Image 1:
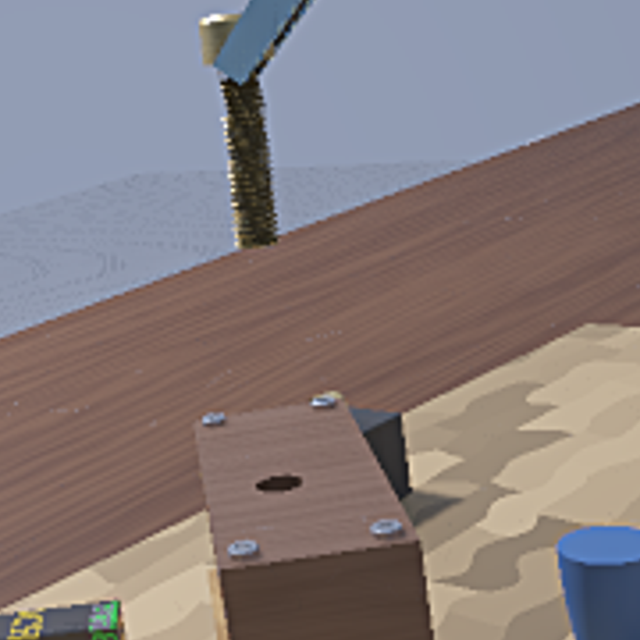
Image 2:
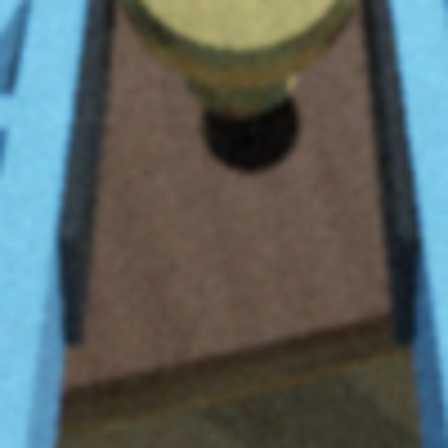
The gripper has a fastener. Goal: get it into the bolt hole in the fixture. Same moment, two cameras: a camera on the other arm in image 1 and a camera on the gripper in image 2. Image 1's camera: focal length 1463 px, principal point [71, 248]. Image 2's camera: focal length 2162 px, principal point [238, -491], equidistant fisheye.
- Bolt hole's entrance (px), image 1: [279, 483]
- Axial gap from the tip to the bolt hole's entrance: 54.4 mm
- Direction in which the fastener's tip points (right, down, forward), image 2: [0.00, 0.39, 0.92]
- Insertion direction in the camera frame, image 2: [0.03, 0.42, 0.90]
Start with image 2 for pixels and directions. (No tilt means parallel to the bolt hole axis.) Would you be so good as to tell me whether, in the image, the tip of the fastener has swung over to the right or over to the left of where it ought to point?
It has swung 2° over to the left.
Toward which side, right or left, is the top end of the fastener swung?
right
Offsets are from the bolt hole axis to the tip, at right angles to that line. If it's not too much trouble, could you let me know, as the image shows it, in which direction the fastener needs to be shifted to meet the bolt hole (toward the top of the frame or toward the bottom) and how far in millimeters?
Toward the top of the frame, 3.0 mm
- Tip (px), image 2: [238, 56]
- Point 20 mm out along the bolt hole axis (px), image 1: [266, 398]
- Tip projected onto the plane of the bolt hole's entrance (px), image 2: [254, 152]
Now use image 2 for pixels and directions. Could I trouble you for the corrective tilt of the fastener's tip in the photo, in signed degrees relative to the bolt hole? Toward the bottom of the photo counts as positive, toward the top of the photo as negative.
+2°
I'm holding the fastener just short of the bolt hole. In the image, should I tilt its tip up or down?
Down
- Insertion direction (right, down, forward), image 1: [0.17, 0.97, 0.17]
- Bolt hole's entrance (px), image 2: [250, 123]
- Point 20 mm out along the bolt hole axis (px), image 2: [245, 91]
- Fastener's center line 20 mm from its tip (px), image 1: [248, 153]
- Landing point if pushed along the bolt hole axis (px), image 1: [293, 482]
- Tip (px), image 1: [257, 245]
